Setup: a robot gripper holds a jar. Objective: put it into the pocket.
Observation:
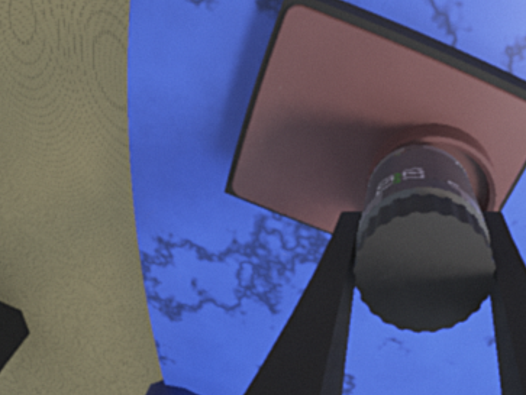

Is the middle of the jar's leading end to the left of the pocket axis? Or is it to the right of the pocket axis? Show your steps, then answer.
Leading end at [419, 193], pocket at [433, 200]
Gap along the axis ≈ 6.5 mm
Pushed straight in, it lands at [419, 184]
Its miss has a component of 13.2 px to the left
Scale that way ≈ 2.7 px/mm
Offset = 13.2 / 2.7 = 4.9 mm
So: Left
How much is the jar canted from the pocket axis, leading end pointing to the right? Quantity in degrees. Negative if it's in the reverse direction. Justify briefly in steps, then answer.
Leading end at [419, 193]
50 mm back along its center line: [423, 260]
If it were straight, that would be at [420, 279]
The difference has a component of 4.0 px to the right
At about 3.84 px/mm, that's 4.0 / 3.84 = 1.0 mm
Its back end leans asin(1.0 / 50) = 1° that way, so its leading end points to the left
So: -1
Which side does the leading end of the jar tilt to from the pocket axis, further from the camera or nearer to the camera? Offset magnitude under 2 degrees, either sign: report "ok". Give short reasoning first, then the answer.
Leading end at [419, 193]
50 mm back along its center line: [423, 260]
If it were straight, that would be at [420, 279]
The difference has a component of 18.3 px nearer to the camera
At about 3.05 px/mm, that's 18.3 / 3.05 = 6.0 mm
Its back end leans asin(6.0 / 50) = 7° that way, so its leading end points further from the camera
So: Further
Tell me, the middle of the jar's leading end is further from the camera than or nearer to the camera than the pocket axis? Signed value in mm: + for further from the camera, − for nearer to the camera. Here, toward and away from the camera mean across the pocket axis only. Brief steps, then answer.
Leading end at [419, 193], pocket at [433, 200]
Gap along the axis ≈ 6.5 mm
Pushed straight in, it lands at [419, 184]
Its miss has a component of 16.4 px nearer to the camera
Scale that way ≈ 2.4 px/mm
Offset = 16.4 / 2.4 = 6.8 mm
So: -6.8
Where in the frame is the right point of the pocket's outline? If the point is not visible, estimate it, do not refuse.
[490, 197]
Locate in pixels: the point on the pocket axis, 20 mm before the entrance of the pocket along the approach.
[435, 228]
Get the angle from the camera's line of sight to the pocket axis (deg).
28 degrees
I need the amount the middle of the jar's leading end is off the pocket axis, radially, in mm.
8.4 mm
